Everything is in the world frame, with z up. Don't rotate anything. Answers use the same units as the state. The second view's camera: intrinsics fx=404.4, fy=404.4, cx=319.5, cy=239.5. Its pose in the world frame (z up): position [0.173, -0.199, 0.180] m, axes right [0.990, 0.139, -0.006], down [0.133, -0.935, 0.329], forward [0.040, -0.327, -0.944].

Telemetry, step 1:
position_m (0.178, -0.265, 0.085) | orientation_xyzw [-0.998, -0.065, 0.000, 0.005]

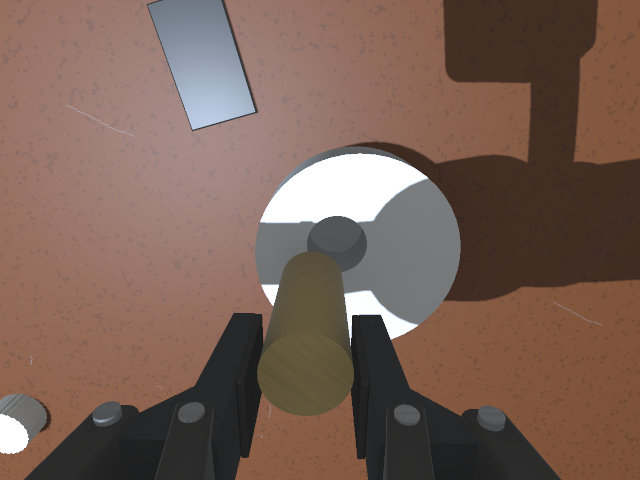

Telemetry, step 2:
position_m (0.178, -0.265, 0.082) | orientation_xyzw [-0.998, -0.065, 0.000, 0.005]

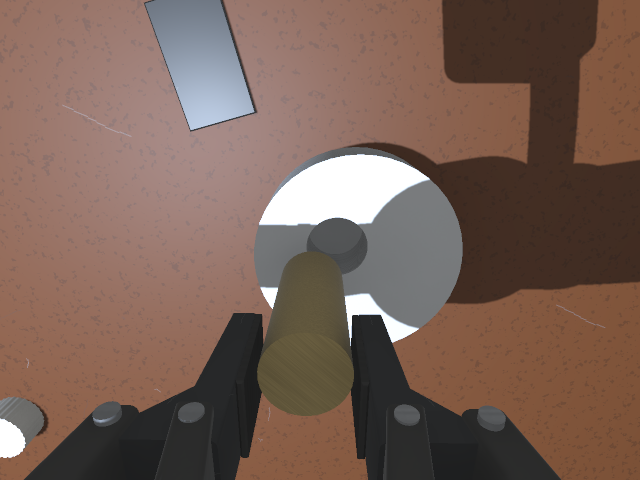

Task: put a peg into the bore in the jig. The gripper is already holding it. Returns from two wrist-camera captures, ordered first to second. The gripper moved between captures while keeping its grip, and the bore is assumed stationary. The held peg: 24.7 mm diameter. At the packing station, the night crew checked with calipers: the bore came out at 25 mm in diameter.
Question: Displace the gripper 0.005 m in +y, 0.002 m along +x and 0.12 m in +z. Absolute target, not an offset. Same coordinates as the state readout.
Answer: (0.180, -0.260, 0.202)

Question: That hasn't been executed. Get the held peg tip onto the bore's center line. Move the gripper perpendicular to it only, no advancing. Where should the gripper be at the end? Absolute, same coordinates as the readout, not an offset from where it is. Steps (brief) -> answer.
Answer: Now at (0.178, -0.265, 0.082)
Move by (0.008, 0.013, 0.000)
x: 0.178 + 0.008 = 0.186
y: -0.265 + 0.013 = -0.252
z: 0.082 + 0.000 = 0.082
Answer: (0.186, -0.252, 0.082)
